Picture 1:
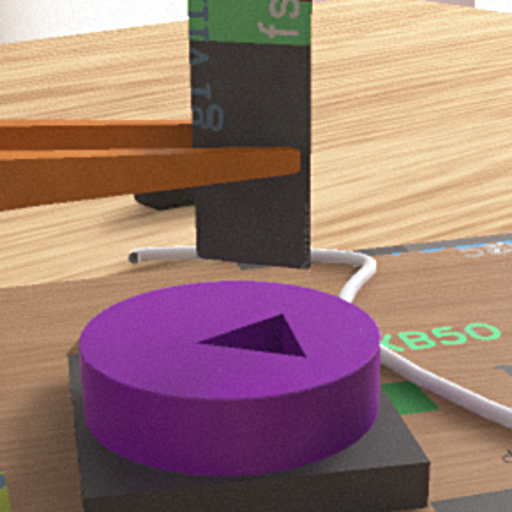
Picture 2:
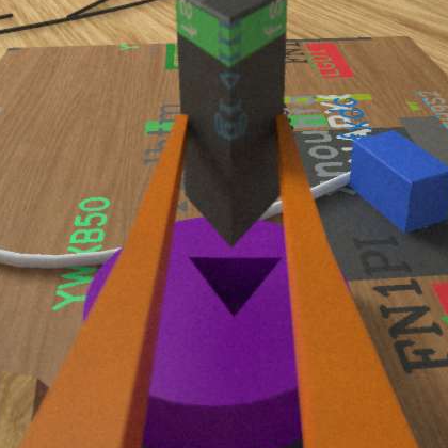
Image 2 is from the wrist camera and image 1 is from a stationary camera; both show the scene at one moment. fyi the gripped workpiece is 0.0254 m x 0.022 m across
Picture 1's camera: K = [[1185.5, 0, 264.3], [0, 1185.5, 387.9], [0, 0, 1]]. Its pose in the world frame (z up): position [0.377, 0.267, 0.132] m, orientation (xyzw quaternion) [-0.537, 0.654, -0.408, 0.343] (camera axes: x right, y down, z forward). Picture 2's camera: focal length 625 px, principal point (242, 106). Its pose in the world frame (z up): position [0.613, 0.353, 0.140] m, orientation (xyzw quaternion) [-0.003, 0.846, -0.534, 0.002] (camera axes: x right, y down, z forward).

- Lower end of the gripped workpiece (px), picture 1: (263, 254)
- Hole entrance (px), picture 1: (261, 337)
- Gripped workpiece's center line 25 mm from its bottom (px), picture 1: (262, 139)
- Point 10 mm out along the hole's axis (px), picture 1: (261, 295)
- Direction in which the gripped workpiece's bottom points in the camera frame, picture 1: [0.01, 0.90, 0.43]
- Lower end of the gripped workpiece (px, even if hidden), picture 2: (232, 213)
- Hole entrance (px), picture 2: (234, 275)
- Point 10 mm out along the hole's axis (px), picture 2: (234, 245)
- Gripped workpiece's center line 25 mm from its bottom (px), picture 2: (231, 125)
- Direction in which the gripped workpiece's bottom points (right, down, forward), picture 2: [0.00, 0.90, 0.43]
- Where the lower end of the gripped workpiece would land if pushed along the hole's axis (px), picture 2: (233, 273)
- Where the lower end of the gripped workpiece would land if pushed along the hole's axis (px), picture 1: (264, 336)

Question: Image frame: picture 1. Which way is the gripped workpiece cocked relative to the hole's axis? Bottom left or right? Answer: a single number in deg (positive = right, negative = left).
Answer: 0

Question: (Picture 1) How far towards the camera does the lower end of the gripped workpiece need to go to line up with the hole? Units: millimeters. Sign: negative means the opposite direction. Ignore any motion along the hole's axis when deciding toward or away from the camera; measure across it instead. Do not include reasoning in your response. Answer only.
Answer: 0.7

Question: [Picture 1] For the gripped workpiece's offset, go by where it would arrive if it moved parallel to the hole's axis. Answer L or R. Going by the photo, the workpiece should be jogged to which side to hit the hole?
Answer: L
